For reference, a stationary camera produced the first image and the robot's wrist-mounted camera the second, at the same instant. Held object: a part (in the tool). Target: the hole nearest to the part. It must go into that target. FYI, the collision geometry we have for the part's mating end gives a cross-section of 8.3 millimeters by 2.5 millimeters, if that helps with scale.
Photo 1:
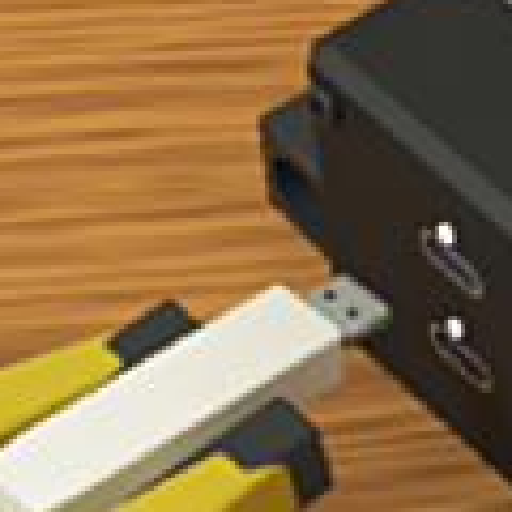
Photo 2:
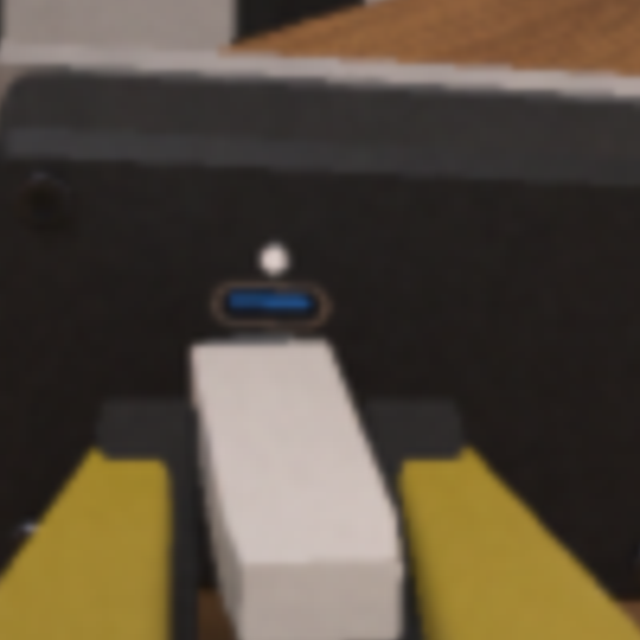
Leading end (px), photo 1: (367, 298)
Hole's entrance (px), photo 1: (451, 263)
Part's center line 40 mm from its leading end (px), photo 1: (48, 488)
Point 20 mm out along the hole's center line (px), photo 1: (292, 359)
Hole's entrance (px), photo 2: (270, 305)
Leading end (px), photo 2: (251, 350)
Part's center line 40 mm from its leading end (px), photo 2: (312, 569)
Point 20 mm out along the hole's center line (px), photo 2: (282, 405)
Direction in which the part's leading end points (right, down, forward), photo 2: [-0.06, -0.26, 0.96]
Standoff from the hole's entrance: 9.2 mm
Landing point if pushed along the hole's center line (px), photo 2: (247, 307)
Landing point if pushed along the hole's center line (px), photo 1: (439, 254)
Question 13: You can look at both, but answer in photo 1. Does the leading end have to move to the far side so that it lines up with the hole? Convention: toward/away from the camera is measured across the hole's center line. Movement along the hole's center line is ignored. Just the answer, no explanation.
No
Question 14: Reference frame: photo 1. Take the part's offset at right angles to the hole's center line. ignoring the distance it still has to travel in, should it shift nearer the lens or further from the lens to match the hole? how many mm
nearer the lens, 1.5 mm
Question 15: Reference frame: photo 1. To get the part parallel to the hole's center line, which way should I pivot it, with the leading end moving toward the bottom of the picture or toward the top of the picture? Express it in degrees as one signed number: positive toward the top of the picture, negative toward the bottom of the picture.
0
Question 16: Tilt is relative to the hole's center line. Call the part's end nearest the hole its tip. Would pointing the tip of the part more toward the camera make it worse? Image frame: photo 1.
No
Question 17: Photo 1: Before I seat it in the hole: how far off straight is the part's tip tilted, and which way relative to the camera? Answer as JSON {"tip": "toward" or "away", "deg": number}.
{"tip": "away", "deg": 5}
